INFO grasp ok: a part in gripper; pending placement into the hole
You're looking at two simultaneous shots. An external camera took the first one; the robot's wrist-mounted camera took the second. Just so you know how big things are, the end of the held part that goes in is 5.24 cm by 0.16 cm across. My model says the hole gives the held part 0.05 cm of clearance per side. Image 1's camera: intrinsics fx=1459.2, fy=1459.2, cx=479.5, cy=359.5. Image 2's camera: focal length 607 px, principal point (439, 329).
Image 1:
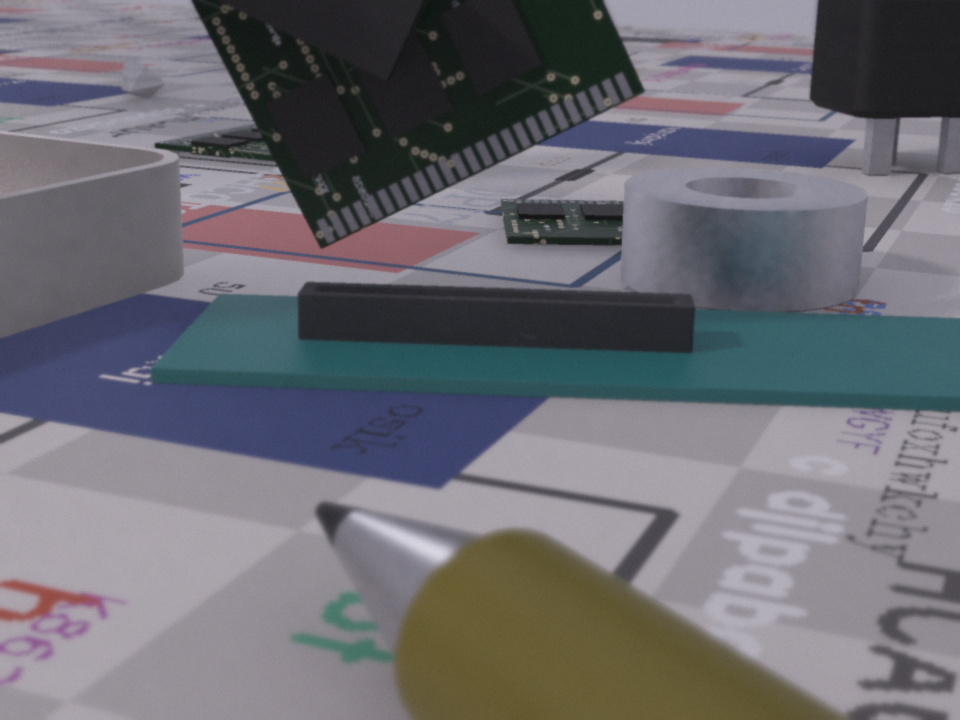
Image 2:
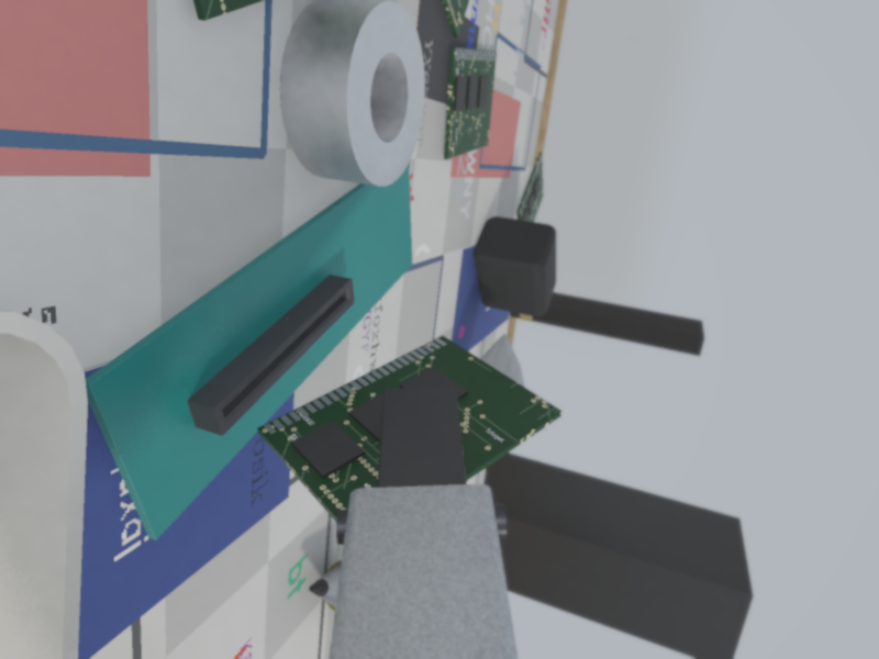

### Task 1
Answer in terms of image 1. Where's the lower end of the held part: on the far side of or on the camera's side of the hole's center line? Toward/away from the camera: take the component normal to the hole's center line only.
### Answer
camera's side
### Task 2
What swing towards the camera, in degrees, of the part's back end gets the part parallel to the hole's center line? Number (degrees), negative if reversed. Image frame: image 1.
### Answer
+3
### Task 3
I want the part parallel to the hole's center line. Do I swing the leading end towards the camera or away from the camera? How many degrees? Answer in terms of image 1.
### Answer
away, 3°
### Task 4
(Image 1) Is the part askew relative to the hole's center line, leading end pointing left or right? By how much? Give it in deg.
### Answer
right, 27°
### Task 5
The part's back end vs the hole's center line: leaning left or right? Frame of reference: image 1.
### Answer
left
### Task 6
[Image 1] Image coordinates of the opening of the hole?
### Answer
(496, 294)
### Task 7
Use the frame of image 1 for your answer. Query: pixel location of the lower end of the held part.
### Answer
(480, 171)
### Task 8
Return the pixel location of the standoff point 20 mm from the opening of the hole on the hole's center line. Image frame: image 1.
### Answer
(499, 161)
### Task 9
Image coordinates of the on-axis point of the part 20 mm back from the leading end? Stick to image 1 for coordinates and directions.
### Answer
(418, 45)
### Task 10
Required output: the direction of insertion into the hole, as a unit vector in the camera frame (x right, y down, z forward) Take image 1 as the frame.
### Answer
[-0.02, 0.96, 0.29]
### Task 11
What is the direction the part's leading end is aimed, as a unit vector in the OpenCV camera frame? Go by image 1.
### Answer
[0.44, 0.87, 0.21]
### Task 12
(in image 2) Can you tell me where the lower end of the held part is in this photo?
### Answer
(358, 379)
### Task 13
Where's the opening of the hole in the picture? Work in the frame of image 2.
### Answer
(295, 346)
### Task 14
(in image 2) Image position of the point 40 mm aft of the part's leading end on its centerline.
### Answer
(473, 473)
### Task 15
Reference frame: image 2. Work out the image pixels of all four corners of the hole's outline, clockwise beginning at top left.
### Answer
(225, 410), (348, 291), (349, 299), (227, 419)
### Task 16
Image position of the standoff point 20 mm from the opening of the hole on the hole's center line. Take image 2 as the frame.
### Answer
(366, 365)
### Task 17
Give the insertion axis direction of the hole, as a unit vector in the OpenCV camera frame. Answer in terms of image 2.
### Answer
[-0.93, -0.21, 0.32]
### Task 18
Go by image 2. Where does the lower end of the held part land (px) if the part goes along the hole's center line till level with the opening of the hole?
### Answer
(291, 361)
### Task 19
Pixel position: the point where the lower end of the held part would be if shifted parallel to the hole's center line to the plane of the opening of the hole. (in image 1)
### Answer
(477, 298)
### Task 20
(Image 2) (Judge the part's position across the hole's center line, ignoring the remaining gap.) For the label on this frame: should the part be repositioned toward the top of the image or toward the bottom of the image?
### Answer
Top
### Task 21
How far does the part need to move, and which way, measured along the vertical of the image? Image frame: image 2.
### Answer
3.8 mm toward the top
